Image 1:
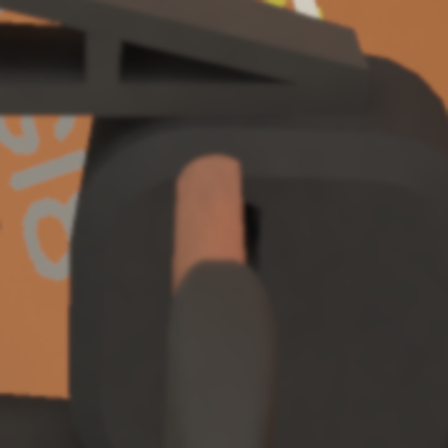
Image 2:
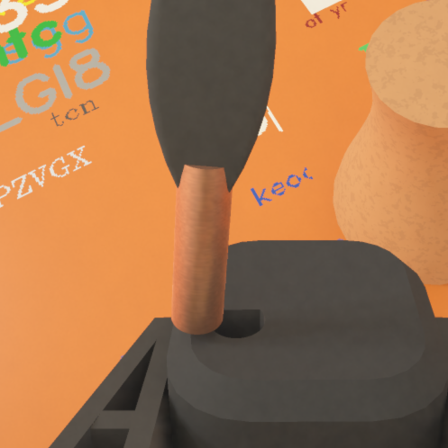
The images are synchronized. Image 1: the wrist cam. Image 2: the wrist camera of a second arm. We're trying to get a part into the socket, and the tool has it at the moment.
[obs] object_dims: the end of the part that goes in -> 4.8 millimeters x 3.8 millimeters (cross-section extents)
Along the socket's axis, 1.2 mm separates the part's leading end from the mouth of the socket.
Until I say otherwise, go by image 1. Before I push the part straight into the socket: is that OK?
Not yet. Tilt the part's back end 5° towards the camera, pivoting on its leading end. Shift the part 1 mm right and 4 mm away from the camera. Then slide it straight in.
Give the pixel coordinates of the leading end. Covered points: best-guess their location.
(215, 190)
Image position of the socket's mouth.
(233, 240)
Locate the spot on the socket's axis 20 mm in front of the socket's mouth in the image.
(239, 373)
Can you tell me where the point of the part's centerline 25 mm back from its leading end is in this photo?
(219, 396)
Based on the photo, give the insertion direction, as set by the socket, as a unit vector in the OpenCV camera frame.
[0.02, -0.32, 0.95]
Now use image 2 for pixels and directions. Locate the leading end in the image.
(197, 318)
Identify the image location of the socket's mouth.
(237, 320)
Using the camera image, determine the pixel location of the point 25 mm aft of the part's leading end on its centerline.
(211, 64)
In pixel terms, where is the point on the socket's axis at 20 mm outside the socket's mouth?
(232, 128)
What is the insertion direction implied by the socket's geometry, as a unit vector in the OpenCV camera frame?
[0.00, 0.92, 0.39]
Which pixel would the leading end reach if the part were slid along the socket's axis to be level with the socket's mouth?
(197, 328)
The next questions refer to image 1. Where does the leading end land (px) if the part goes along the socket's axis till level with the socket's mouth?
(215, 183)
